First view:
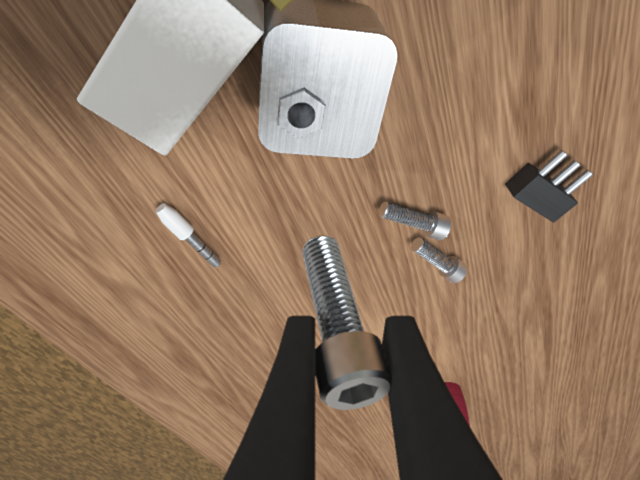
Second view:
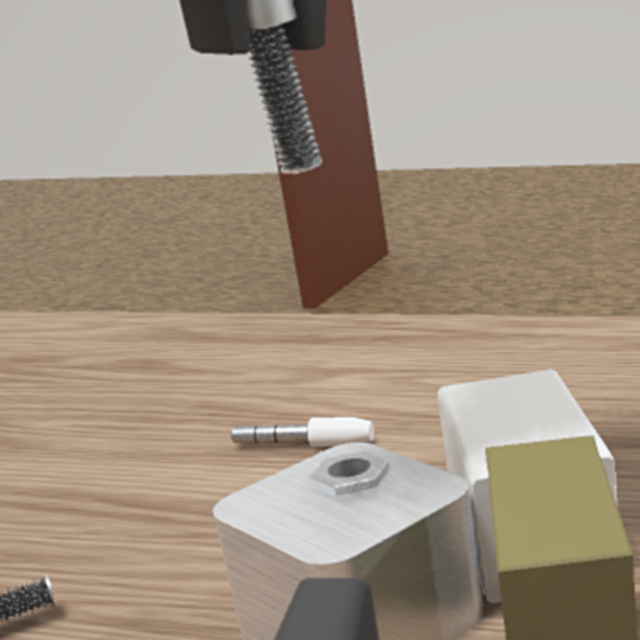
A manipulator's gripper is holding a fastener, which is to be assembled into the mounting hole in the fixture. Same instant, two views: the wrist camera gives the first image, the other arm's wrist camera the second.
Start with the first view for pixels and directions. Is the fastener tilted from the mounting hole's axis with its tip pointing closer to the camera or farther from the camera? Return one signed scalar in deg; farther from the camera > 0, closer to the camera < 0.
-3

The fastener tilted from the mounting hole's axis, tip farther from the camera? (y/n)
No

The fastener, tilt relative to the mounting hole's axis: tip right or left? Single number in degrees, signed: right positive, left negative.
-5

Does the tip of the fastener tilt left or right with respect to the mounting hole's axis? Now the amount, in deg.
5 deg left
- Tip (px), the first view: x=320, y=247
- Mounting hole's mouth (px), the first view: x=301, y=115
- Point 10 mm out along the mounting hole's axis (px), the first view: x=302, y=128
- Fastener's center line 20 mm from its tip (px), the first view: x=335, y=307
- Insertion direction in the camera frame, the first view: [-0.08, -0.68, 0.73]
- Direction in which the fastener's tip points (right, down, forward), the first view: [-0.18, -0.70, 0.69]
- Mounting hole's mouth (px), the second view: x=349, y=467
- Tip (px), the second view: x=301, y=167
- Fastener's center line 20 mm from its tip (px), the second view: x=277, y=80
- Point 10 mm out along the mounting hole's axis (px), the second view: x=343, y=433
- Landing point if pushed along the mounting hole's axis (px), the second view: x=353, y=469
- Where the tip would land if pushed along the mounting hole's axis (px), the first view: x=302, y=111

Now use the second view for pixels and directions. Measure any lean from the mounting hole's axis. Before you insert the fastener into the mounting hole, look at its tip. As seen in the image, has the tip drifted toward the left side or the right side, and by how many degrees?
The right side, 6 degrees

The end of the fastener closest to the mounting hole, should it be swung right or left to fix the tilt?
It should be swung left.
